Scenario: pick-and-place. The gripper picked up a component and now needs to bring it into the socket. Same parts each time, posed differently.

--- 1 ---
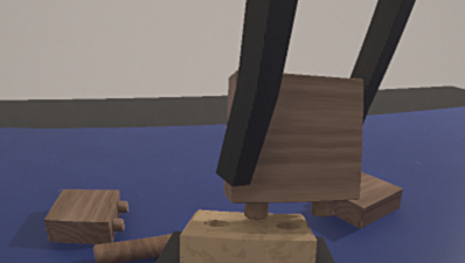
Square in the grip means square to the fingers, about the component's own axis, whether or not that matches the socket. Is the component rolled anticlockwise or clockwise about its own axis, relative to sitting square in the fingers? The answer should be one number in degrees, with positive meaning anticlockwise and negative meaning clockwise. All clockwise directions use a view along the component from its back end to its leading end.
-31

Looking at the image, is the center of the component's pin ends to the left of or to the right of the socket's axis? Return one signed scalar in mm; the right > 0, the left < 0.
13.3

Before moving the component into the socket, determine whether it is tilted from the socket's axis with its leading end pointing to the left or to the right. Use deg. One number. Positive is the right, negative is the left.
0
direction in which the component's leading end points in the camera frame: [-0.04, 0.99, -0.16]

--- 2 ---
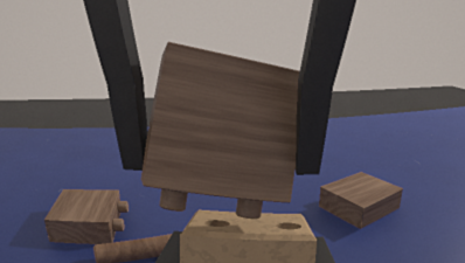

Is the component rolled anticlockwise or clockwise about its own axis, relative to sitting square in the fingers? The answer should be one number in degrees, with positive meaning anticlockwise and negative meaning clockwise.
20

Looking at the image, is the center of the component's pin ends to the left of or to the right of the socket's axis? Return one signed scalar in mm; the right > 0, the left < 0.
-14.5

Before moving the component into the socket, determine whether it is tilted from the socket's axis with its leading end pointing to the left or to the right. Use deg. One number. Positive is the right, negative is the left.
-6
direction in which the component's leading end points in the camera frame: [-0.14, 0.96, -0.23]

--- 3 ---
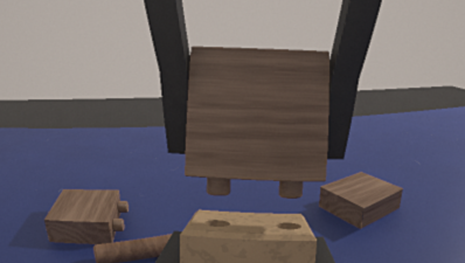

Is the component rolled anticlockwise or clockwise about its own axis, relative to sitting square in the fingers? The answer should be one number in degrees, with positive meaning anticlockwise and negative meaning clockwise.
0

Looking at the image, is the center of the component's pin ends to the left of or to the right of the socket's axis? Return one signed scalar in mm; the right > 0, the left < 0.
0.0

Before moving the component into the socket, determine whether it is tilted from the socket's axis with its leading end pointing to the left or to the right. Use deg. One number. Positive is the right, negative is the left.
0
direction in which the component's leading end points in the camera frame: [-0.04, 0.99, -0.14]

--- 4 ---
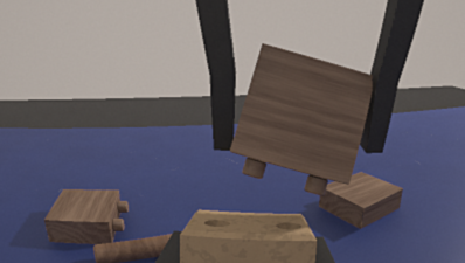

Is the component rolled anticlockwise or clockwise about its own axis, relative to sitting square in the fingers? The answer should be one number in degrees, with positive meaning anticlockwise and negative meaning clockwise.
-2

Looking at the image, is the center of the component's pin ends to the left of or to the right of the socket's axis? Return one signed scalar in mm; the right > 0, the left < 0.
10.6

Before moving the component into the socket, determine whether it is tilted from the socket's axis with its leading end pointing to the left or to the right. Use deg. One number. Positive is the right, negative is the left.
-14
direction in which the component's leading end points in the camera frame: [-0.28, 0.94, -0.21]

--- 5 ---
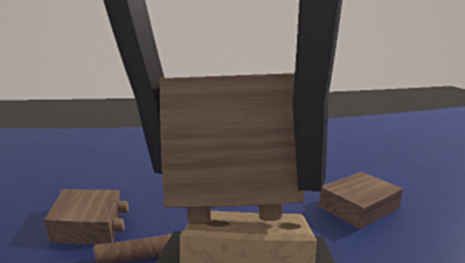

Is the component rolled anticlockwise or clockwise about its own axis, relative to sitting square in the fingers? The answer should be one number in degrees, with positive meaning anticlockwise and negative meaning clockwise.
25

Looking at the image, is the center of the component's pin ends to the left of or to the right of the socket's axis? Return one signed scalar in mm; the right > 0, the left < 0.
-6.5

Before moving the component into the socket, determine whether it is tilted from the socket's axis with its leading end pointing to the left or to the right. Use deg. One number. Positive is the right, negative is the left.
5
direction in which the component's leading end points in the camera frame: [0.04, 0.99, -0.15]

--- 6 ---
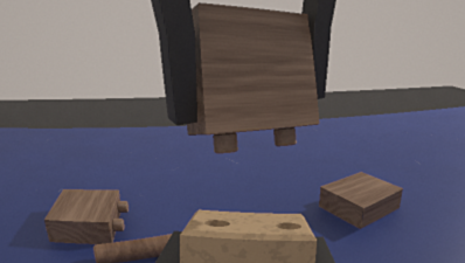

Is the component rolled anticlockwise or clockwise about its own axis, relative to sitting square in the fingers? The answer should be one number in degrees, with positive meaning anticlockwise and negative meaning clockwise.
0

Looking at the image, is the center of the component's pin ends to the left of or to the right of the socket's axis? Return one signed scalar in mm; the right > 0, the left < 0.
0.4

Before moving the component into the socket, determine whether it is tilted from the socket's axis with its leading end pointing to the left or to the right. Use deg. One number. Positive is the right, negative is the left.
7
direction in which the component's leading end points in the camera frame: [0.08, 0.99, -0.14]

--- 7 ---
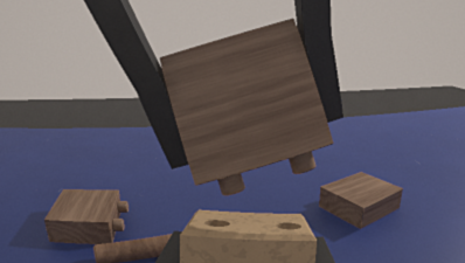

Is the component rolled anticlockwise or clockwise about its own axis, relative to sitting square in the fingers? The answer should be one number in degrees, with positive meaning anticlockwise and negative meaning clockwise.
0

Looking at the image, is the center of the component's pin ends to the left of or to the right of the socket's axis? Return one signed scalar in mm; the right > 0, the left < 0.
5.1

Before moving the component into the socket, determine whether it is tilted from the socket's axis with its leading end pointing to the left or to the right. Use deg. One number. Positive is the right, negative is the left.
19
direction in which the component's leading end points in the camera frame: [0.29, 0.95, -0.13]

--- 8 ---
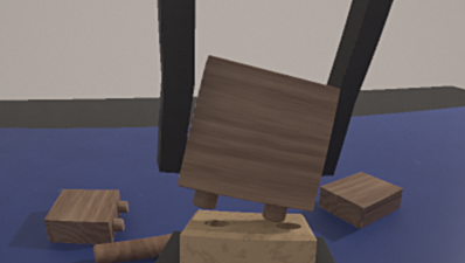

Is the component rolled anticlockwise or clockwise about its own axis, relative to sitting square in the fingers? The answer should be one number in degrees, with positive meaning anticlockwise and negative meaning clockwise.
-12

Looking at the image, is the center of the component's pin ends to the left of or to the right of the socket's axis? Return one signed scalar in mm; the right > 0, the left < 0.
-5.2

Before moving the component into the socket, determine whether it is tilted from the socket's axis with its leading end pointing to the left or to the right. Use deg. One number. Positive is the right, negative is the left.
-11
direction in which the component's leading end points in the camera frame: [-0.23, 0.96, -0.13]
